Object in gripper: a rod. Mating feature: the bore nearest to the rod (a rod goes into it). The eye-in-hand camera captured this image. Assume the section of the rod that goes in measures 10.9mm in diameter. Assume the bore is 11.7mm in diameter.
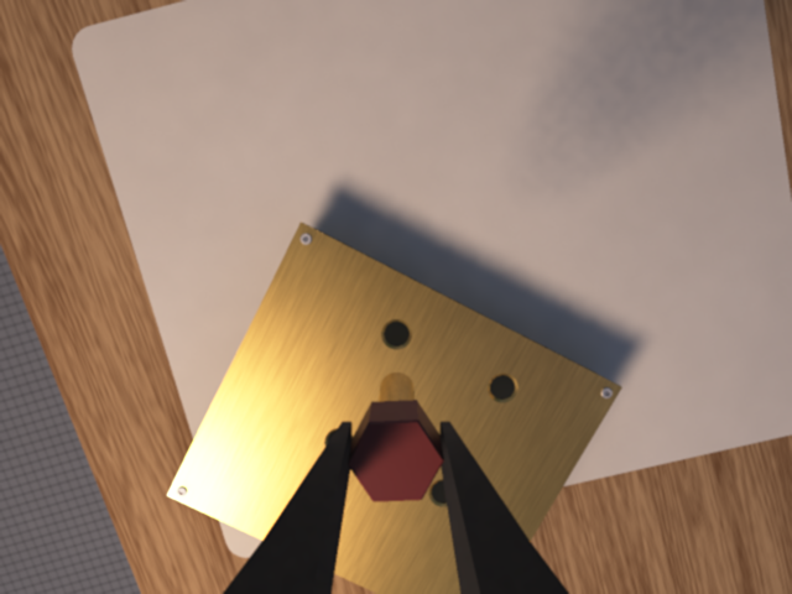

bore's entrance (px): (396, 334)
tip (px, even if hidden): (396, 387)
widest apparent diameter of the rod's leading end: 28 px
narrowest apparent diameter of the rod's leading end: 27 px
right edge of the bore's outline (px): (409, 334)
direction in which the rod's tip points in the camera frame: [0.01, -0.16, 0.99]
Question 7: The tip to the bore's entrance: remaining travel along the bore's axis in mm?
Unclear when looking along the axis: about 57 to 85 mm. A side view would help.
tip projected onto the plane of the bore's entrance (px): (396, 333)
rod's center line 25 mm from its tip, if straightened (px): (397, 415)
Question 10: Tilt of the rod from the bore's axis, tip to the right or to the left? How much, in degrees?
0°
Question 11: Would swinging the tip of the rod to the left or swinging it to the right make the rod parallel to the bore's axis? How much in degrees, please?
0°
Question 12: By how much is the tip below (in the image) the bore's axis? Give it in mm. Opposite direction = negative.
-0.4
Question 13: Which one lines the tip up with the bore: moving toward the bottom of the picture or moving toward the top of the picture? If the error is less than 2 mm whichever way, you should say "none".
none
